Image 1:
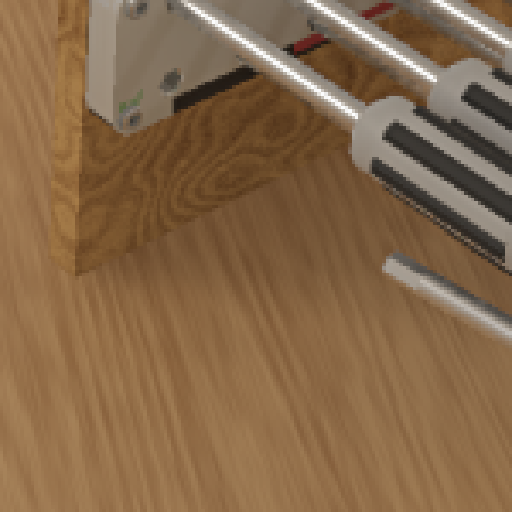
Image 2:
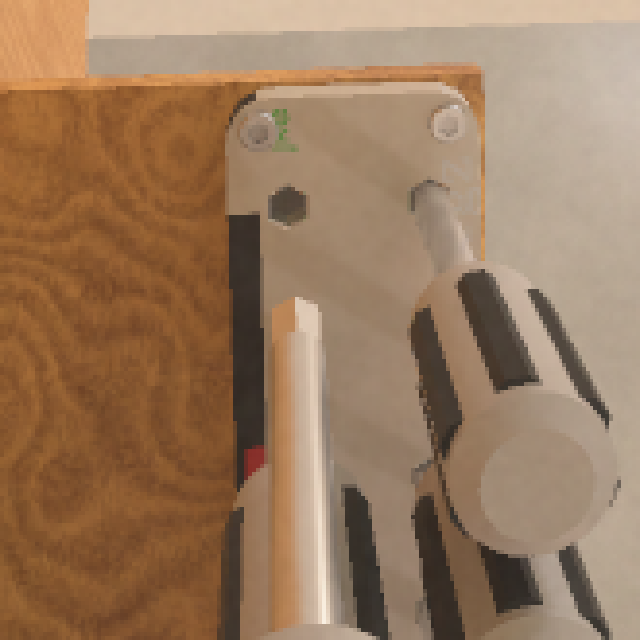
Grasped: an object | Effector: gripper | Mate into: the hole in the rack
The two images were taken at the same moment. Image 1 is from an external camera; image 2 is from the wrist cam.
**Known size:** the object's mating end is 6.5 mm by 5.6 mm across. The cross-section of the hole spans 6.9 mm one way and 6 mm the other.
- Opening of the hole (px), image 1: [171, 82]
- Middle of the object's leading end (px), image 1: [389, 262]
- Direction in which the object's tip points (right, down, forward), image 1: [-0.74, -0.46, 0.49]
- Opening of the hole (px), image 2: [287, 207]
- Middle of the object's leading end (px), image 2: [295, 319]
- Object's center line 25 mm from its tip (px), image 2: [299, 419]
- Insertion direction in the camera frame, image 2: [-0.17, -0.12, 0.98]
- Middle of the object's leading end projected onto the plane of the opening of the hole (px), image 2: [286, 164]
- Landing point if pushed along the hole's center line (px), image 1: [148, 93]
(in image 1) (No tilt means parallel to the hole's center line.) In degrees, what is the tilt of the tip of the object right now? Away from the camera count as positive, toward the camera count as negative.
-5°
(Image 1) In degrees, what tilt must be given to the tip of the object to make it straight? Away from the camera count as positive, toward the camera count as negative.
+5°
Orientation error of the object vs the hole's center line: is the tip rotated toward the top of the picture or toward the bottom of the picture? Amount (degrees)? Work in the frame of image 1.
5° down
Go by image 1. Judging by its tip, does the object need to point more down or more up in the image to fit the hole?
up
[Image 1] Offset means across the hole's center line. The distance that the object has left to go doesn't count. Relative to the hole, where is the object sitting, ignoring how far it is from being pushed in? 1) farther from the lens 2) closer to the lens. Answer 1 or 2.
2
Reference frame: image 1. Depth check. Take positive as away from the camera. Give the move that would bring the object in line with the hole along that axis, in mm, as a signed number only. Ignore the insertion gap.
+5
